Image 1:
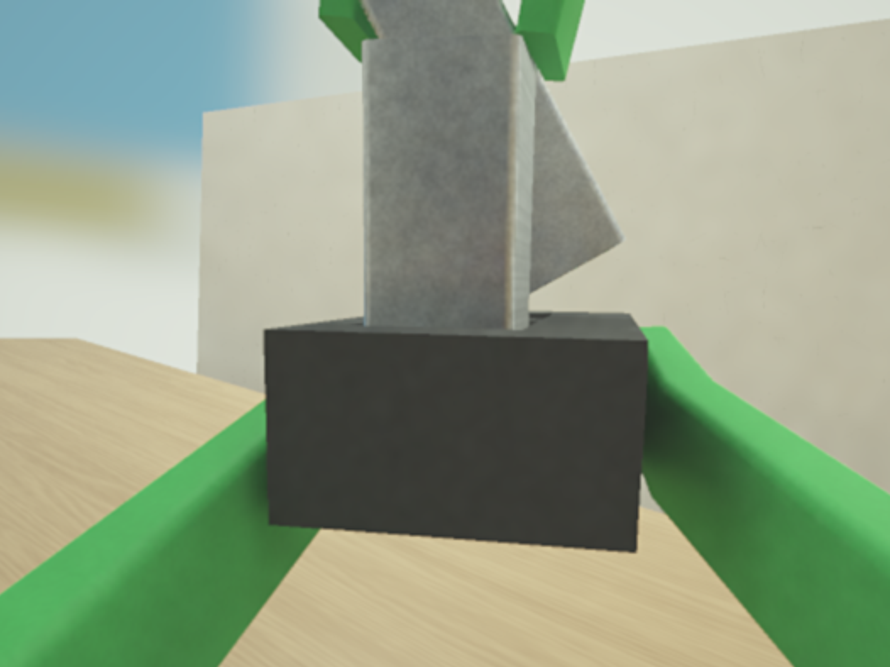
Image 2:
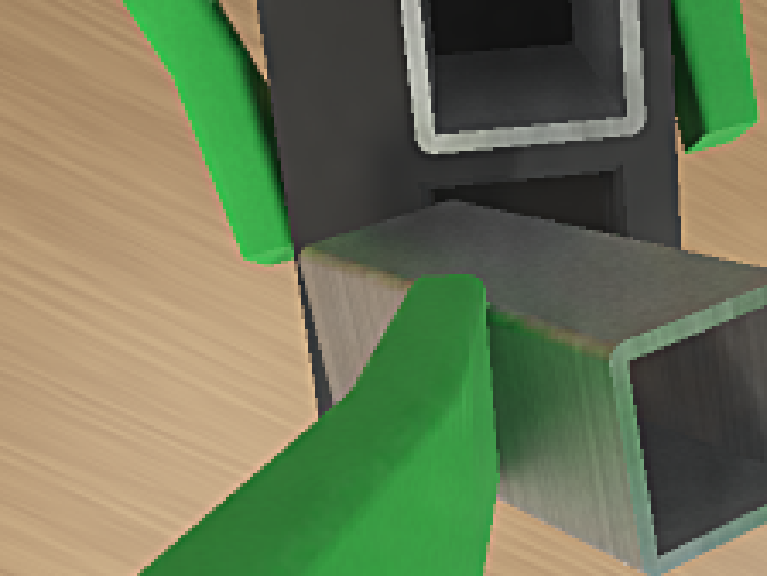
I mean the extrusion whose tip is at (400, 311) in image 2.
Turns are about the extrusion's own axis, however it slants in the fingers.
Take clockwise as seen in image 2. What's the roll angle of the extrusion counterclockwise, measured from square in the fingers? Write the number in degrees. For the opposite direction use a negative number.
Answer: +9

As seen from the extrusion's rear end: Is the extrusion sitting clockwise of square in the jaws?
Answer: No

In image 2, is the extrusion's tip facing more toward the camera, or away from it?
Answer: Away

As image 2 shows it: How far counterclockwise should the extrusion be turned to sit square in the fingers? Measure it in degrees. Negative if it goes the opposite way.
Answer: -9
